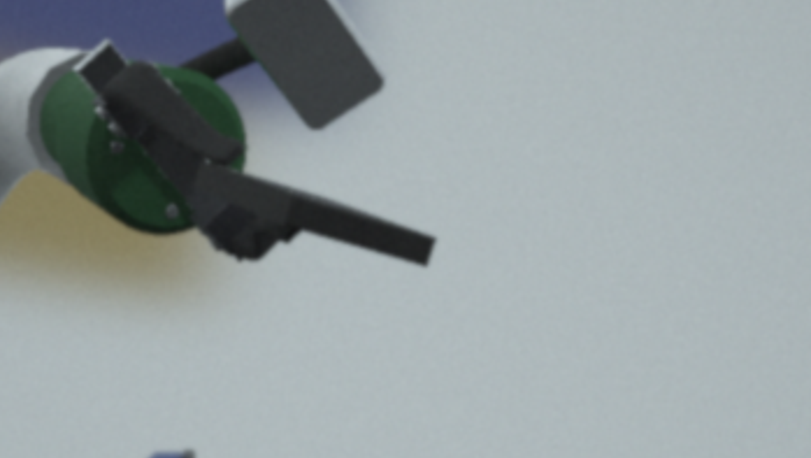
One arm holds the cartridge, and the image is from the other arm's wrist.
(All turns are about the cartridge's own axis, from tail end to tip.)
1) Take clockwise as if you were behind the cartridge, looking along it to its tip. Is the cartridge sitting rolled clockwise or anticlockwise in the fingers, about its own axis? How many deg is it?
clockwise, 32°

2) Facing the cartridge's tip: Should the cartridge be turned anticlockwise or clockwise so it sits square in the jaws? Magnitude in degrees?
clockwise, 32°
